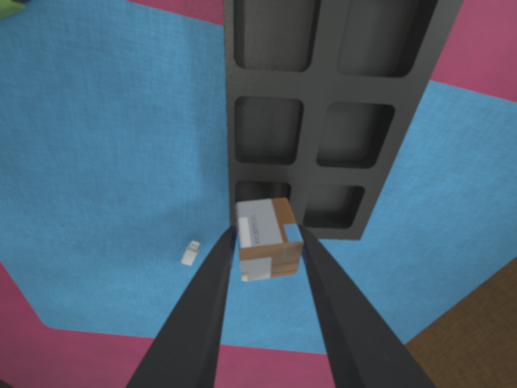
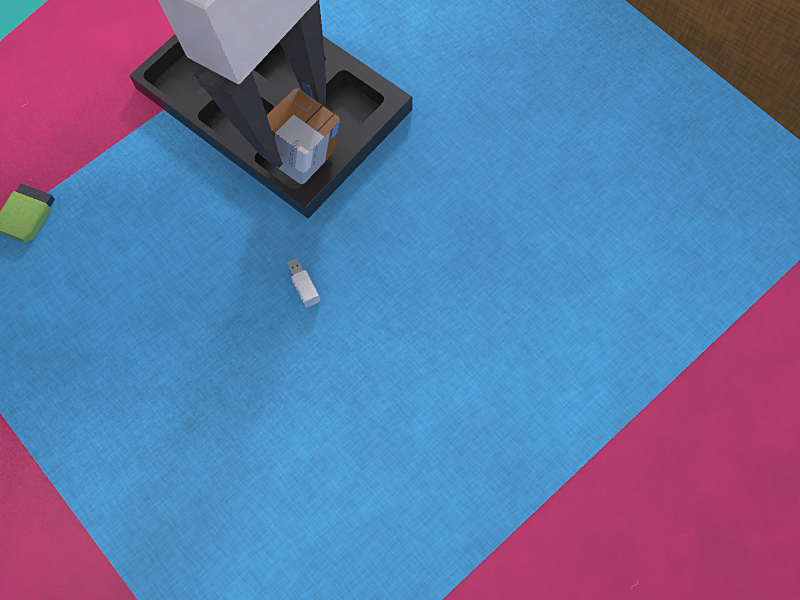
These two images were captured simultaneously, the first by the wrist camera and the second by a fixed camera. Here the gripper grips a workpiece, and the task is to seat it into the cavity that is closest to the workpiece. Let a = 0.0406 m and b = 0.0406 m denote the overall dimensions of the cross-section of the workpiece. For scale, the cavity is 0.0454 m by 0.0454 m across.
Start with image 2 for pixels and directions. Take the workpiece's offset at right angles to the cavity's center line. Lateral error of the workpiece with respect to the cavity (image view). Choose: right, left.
Right
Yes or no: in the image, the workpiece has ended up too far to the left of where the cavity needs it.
No
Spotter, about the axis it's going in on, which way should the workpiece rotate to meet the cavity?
Clockwise
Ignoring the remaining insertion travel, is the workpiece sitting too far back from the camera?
No.
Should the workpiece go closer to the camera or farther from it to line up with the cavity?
Farther
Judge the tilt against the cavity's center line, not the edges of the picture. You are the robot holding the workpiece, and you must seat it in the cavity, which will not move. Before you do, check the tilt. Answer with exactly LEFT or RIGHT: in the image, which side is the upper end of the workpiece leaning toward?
RIGHT
